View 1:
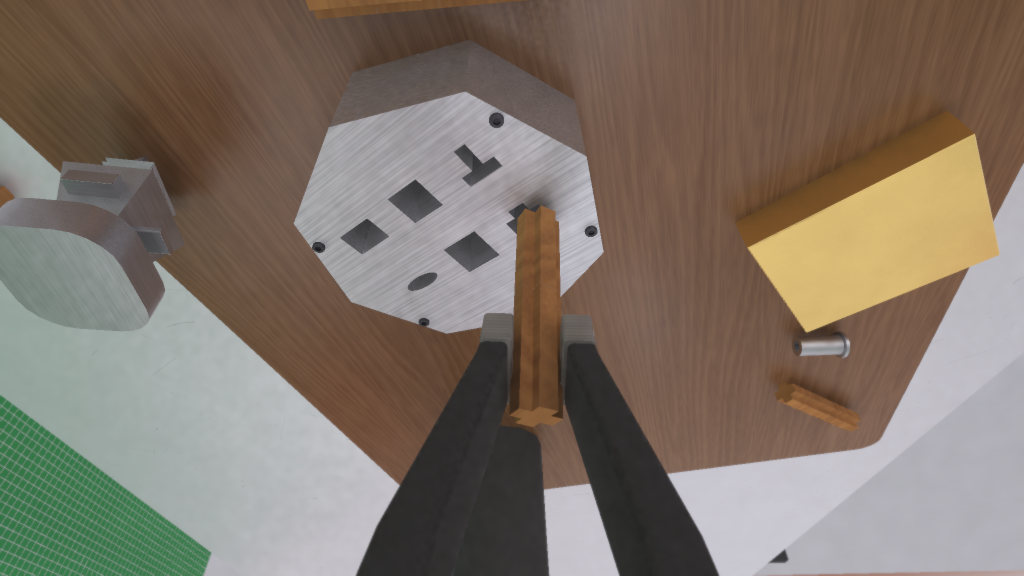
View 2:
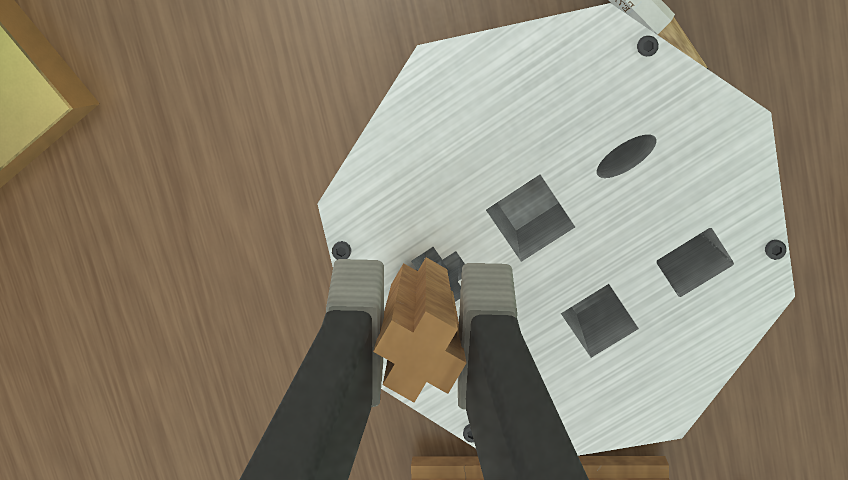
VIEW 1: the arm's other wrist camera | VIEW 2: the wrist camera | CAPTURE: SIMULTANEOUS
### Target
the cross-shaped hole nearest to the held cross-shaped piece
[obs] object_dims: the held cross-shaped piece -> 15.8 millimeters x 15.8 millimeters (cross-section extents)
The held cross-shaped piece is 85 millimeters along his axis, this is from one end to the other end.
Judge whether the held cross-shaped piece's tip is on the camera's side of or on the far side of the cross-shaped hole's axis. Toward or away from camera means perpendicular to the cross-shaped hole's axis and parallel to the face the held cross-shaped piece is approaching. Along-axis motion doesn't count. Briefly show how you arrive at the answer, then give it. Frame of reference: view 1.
View 1: tip at [538, 220], cross-shaped hole at [527, 219]
View 2: tip at [422, 287], cross-shaped hole at [438, 277]
Let g be the gap along the axis, d the offset away from view 1's camera, and s the offset to the right in view 1
s ≈ 4.6 mm
In view 1 it looks 0.5 mm out along the axis: 0.64 g + 0.77 d - 0.01 s = 0.5
In view 2 it looks 3.5 mm out along the axis: 0.27 g - 0.94 d + 0.2 s = 3.5
Solving: g = 3.1 mm, d = -1.9 mm
Final answer: Camera's side
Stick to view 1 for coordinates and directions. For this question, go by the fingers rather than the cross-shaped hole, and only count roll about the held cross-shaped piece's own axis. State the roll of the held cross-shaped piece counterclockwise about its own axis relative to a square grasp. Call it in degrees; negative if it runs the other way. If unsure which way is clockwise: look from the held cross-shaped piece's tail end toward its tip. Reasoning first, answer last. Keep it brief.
Across its tip, its midline runs from [521, 213] to [554, 226]
Square in the fingers, that would run from [519, 219] to [557, 220]
So it's rolled about 28° clockwise
Final answer: -28
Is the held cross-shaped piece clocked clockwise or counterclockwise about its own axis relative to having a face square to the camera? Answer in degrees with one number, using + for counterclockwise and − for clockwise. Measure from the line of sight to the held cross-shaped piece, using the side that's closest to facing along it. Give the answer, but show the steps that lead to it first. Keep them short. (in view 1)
Across its tip, its midline runs from [521, 213] to [554, 226]
Square to the camera, that would run from [519, 220] to [557, 220]
So it's rolled about 29° clockwise
Final answer: -29
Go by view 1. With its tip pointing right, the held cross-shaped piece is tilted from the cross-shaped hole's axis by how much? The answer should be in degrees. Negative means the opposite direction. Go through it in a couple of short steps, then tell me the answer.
Tip at [538, 220]
50 mm back along its center line: [537, 323]
If it were straight, that would be at [546, 312]
The difference has a component of 9.5 px left
At about 2.85 px/mm, that's 9.5 / 2.85 = 3.3 mm
Its tail end leans asin(3.3 / 50) = 4° that way, so its tip points right
Final answer: 4
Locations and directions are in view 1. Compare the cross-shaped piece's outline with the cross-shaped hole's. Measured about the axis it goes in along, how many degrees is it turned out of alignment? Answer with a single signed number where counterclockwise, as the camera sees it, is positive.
+26 degrees
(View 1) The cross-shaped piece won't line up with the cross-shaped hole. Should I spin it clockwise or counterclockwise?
Spin it 26° clockwise.
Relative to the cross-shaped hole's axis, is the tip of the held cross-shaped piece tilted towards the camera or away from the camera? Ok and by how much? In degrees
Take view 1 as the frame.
Towards, 7°
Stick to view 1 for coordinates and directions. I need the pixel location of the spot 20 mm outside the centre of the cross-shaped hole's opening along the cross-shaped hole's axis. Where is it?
[529, 252]
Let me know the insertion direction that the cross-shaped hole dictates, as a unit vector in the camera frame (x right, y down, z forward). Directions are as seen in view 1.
[-0.02, -0.73, 0.68]
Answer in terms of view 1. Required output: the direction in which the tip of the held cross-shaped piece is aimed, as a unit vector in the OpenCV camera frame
[0.04, -0.81, 0.58]
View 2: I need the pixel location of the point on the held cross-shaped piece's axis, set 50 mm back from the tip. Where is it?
[421, 321]
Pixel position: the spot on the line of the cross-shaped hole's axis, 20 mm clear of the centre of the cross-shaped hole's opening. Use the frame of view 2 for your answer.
[435, 298]
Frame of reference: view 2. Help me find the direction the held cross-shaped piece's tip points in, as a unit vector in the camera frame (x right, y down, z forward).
[0.00, -0.10, 1.00]
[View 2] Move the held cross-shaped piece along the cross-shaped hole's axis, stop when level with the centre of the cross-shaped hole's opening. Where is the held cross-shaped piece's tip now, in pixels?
[422, 284]
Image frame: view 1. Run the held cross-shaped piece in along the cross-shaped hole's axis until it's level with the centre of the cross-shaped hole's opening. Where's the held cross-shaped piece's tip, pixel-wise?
[537, 215]
